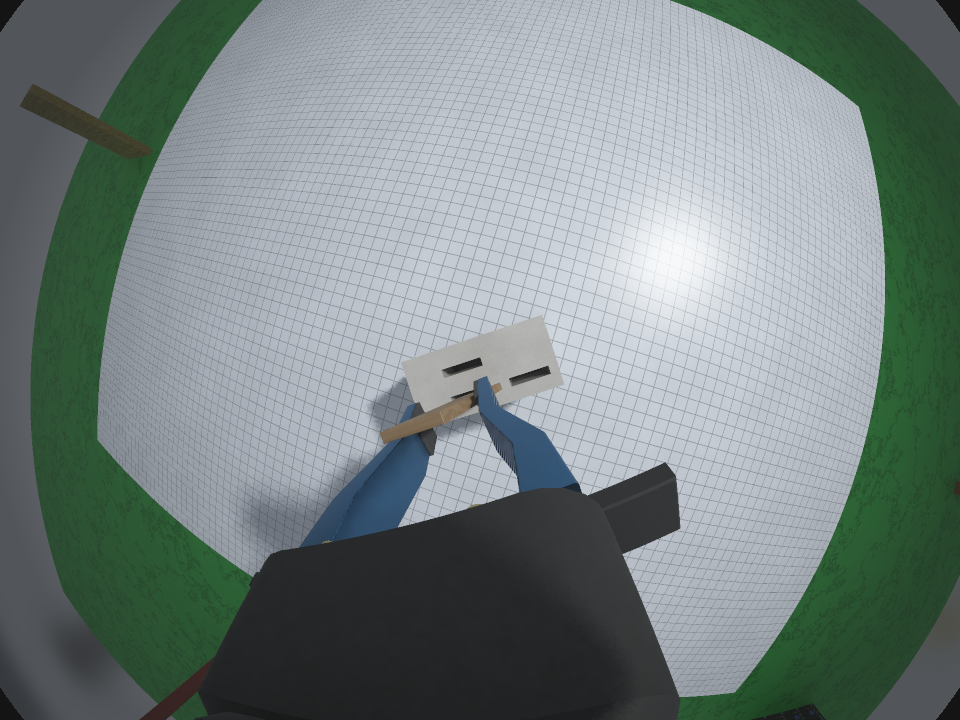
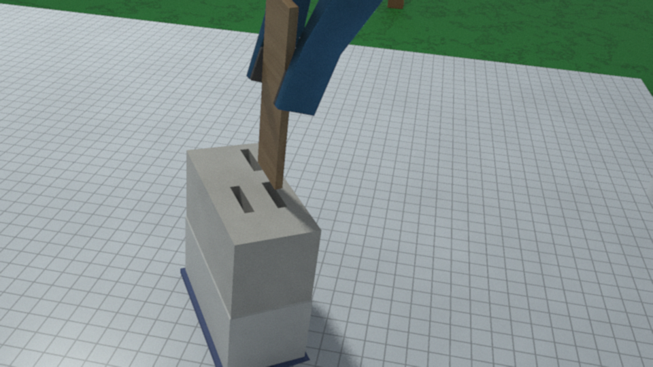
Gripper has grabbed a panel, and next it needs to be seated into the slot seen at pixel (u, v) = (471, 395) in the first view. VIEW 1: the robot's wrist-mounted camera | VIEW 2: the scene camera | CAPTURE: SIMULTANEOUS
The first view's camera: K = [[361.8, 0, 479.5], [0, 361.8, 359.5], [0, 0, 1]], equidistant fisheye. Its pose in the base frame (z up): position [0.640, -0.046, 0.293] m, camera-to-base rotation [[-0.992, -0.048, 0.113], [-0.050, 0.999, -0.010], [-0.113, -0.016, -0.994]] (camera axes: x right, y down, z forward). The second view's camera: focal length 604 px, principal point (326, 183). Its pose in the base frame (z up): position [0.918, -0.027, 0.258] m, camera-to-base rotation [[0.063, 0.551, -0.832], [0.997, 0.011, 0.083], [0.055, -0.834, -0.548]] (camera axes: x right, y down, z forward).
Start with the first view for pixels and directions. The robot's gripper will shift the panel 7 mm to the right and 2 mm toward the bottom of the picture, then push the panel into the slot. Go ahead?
Not yet. That move goes the wrong way. Tilt the panel's back end 9° to the right, pivoting on its tip. Twist it 3° clockwise, as seen from its back end. Shift the panel 7 mm to the left and 2 mm toward the bottom of the picture. Then slide it straight in.
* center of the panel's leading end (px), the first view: (482, 392)
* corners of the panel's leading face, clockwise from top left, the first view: (462, 396), (499, 382), (502, 389), (465, 402)
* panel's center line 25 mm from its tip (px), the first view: (470, 398)
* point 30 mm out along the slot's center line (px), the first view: (464, 404)
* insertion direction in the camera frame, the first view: [0.09, -0.05, 0.99]
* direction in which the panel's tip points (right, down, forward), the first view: [0.24, -0.03, 0.97]
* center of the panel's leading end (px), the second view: (269, 175)
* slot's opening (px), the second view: (274, 194)
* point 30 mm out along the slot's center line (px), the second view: (278, 141)
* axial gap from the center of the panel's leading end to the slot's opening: 7 mm
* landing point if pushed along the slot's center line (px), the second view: (268, 186)
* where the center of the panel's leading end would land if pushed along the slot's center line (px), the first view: (483, 391)

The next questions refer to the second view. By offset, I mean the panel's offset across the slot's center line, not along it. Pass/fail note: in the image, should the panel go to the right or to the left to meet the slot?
To the right

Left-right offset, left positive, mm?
3 mm

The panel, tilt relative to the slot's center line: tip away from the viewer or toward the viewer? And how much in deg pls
away, 9°

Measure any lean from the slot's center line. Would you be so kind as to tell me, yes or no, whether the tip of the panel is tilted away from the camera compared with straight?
Yes

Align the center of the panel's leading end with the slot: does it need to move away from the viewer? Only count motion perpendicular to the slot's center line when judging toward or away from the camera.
no

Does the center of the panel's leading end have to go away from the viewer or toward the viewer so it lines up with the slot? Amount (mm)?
toward, 7 mm
